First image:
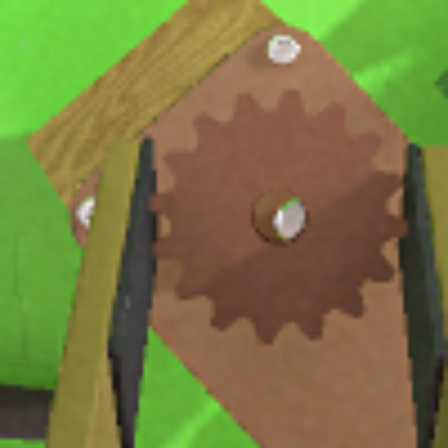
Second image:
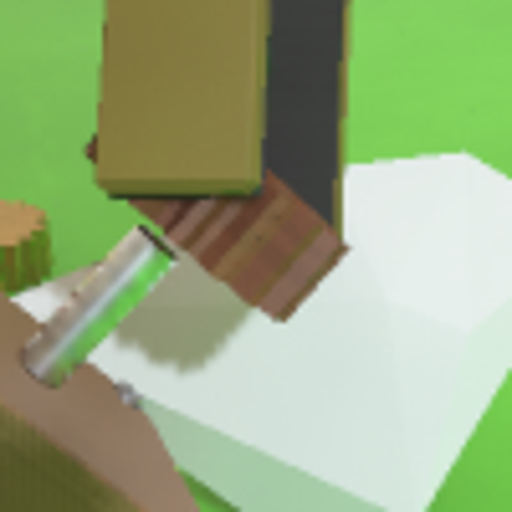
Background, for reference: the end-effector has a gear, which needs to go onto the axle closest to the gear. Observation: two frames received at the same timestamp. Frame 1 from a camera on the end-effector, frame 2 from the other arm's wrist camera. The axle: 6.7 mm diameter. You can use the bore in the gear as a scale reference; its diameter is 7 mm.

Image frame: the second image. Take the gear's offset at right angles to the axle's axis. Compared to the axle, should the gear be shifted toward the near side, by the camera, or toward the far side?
Toward the near side, 3 mm.
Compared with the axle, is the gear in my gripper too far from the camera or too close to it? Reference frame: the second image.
It's too far from the camera.
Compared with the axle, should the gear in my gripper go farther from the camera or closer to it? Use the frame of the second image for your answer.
It should go closer to the camera.
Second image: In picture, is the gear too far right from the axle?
Yes
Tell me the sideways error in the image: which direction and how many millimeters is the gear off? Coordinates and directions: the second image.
Right, 2 mm
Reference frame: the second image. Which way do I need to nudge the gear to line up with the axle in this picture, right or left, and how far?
Left, 2 mm
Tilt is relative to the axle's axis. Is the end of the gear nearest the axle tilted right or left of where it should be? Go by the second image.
right
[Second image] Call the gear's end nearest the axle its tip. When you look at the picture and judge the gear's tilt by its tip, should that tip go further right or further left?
The tip should go further left.
